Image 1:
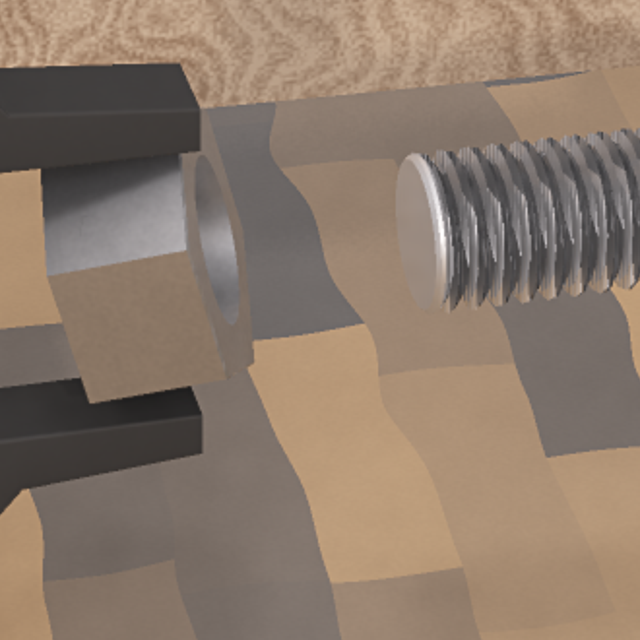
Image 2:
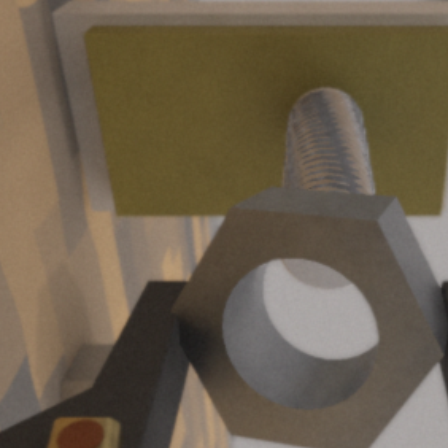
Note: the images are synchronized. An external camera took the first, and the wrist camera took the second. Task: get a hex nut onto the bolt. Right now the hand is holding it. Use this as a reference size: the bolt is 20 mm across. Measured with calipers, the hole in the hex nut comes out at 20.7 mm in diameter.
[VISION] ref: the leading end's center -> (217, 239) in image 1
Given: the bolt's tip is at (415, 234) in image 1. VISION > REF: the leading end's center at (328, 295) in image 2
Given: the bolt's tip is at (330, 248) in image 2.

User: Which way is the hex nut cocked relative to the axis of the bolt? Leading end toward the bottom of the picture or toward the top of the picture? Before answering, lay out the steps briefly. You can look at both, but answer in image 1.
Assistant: Leading end at (217, 239)
10 mm back along its center line: (136, 254)
If it were straight, that would be at (135, 249)
The difference has a component of 5.2 px toward the bottom of the picture
At about 8.36 px/mm, that's 5.2 / 8.36 = 0.6 mm
Its rear end leans asin(0.6 / 10) = 3° that way, so its leading end points toward the top of the picture
Final answer: up
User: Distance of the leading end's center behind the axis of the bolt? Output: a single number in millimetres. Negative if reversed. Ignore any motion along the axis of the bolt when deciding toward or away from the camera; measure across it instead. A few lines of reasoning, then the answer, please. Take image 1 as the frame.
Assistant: Image 1: leading end at (217, 239), bolt at (415, 234)
Image 2: leading end at (328, 295), bolt at (330, 248)
Let g be the gap along the axis, d the offset away from image 1's camera, and s the offset downward in image 1
s ≈ -2.2 mm
In image 1 it looks 23.6 mm out along the axis: 0.97 g + 0.24 d = 23.6
In image 2 it looks 7.1 mm out along the axis: 0.52 g - 0.75 d + 0.42 s = 7.1
Solving: g = 23.0 mm, d = 5.3 mm
Final answer: 5.3
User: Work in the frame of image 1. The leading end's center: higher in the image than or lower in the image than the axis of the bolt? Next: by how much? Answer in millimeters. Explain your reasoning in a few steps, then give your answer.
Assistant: Leading end at (217, 239), bolt at (415, 234)
Gap along the axis ≈ 23.0 mm
Pushed straight on, it lands at (403, 217)
Its miss has a component of 18.5 px toward the top of the picture
Scale that way ≈ 8.32 px/mm
Offset = 18.5 / 8.32 = 2.2 mm
Final answer: 2.2 mm higher
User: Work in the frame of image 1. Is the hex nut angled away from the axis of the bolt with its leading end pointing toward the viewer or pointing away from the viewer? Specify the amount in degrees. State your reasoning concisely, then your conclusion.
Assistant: If it were straight, the hex nut would be seen about 79° from end-on
It's seen about 101° from end-on
Its rear end leans 101 - 79 = 22° away from the viewer, so its leading end points toward the viewer
Final answer: 22° toward
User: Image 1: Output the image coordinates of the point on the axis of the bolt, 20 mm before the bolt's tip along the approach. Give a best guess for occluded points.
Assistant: (252, 254)
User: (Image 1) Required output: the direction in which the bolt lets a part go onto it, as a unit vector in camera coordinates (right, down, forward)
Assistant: [0.97, -0.12, 0.20]
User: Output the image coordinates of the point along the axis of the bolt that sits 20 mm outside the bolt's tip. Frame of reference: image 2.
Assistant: (332, 313)
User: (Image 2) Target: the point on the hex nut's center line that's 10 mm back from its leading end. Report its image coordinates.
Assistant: (311, 318)
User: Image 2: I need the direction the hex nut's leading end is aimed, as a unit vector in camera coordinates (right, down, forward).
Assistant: [0.25, -0.28, 0.93]
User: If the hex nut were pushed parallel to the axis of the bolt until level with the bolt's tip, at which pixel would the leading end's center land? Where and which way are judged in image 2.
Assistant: (326, 222)
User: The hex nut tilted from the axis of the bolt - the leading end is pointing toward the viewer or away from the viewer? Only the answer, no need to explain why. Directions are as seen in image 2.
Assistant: away
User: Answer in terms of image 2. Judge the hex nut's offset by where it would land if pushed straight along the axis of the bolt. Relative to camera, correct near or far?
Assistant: Far
